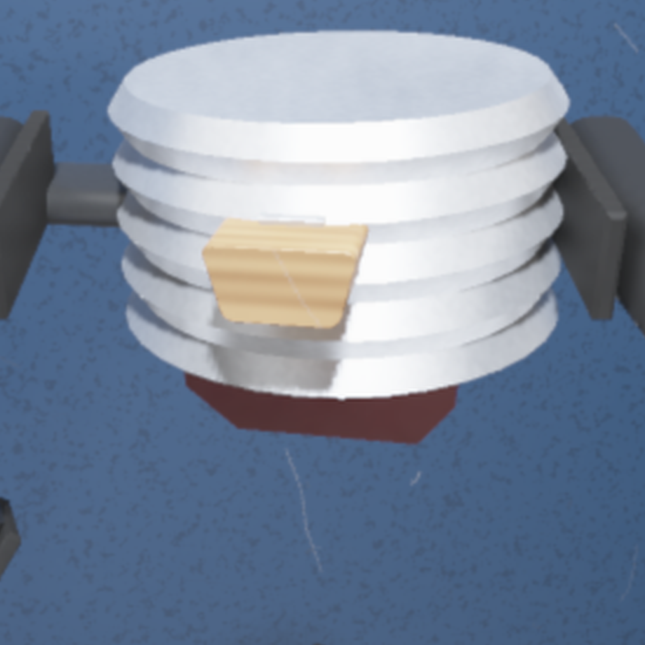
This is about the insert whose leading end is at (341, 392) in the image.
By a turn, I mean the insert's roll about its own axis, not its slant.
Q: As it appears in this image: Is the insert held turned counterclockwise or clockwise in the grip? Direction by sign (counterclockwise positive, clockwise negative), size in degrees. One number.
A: -13
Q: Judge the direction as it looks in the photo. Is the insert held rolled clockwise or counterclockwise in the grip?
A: Clockwise
